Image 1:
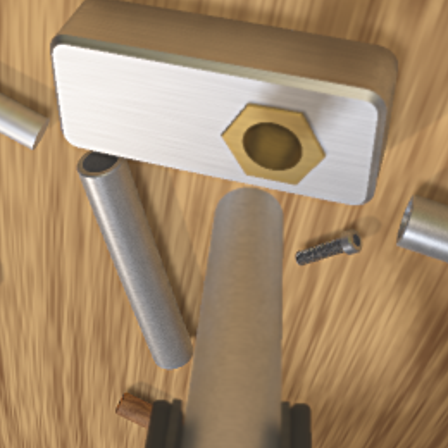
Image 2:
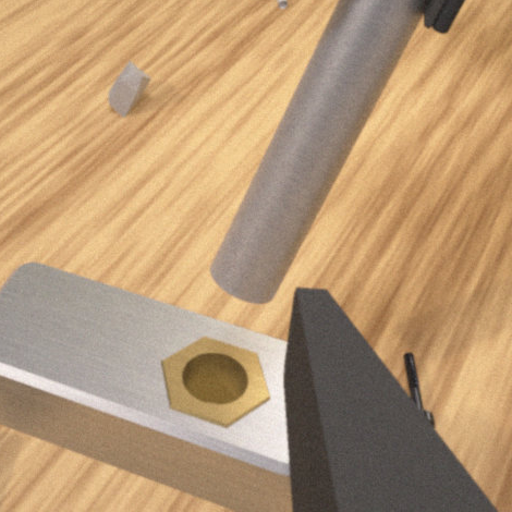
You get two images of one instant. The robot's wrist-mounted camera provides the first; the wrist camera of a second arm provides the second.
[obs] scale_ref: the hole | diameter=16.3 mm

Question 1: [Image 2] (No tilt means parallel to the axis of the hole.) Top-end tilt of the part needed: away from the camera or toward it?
The top end needs tilting 13° toward the camera.
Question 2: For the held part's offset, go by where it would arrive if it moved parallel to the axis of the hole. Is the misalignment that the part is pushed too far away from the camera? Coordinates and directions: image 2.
Yes
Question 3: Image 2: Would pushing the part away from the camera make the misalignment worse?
Yes
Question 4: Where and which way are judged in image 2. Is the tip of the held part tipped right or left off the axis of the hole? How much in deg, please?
Left, 16°
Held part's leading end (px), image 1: [248, 217]
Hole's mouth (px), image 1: [272, 146]
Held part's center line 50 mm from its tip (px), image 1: [238, 353]
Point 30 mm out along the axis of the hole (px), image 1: [239, 226]
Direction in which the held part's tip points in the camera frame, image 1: [0.01, -0.39, 0.92]
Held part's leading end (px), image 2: [242, 281]
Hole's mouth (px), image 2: [215, 378]
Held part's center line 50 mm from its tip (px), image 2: [338, 90]
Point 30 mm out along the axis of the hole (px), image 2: [227, 290]
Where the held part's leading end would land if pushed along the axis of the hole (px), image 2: [229, 369]
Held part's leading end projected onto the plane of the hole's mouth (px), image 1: [281, 136]
